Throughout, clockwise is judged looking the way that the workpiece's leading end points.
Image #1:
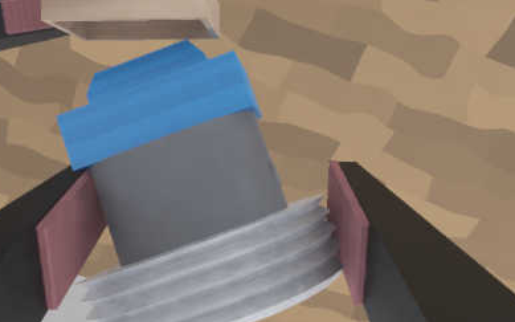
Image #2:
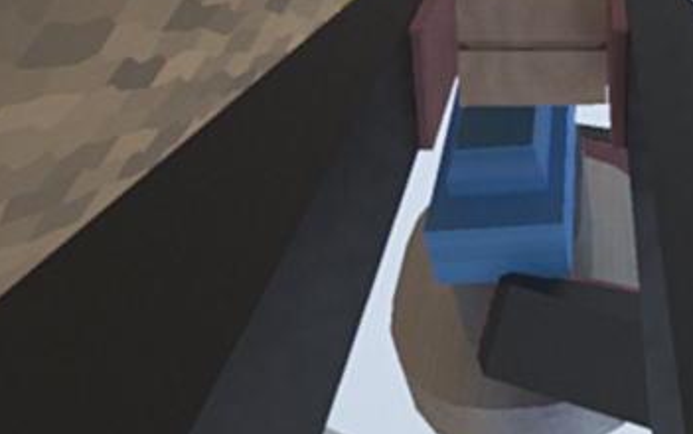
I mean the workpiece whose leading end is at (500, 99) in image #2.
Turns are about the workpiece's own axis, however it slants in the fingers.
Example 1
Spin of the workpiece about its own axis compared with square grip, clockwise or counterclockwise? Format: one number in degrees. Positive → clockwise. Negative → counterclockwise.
-7
